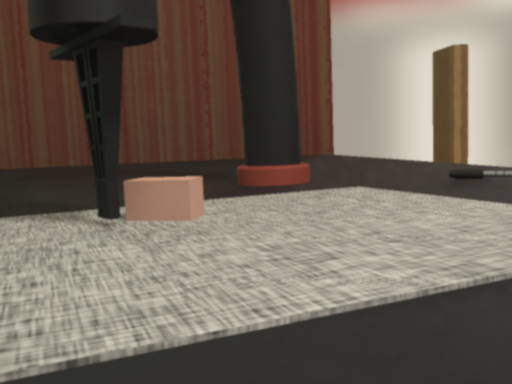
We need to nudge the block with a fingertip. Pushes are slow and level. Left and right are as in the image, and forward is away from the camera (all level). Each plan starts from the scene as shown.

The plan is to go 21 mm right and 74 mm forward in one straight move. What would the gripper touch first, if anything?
The block

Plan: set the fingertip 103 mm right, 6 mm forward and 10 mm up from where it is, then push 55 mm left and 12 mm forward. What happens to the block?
It slides along with almost no turn.

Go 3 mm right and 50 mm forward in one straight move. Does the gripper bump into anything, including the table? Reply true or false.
true
